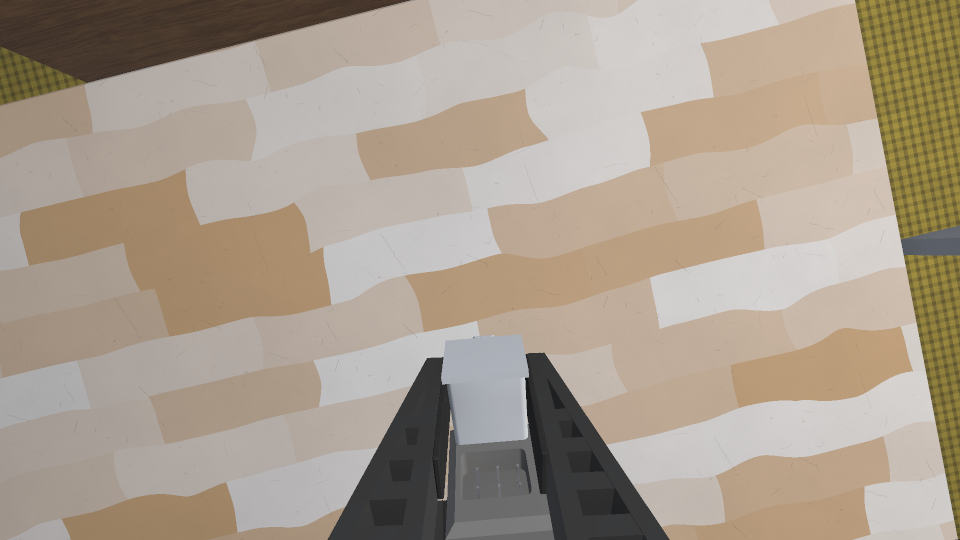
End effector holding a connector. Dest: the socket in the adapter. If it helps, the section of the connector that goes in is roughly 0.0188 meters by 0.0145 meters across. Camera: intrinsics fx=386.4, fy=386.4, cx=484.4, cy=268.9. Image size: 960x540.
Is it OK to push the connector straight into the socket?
Not yet. Move the connector 1.9 mm toward the viewer. Then guide it straight in.
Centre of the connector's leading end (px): [490, 421]
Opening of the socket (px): [494, 472]
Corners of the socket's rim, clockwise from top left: [460, 453], [524, 447], [532, 494], [459, 500]
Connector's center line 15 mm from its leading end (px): [486, 377]
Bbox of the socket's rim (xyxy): [459, 447, 532, 500]
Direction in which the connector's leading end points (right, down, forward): [0.08, 0.91, 0.40]
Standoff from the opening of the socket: 17.5 mm
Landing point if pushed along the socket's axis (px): [493, 466]
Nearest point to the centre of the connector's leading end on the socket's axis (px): [491, 426]
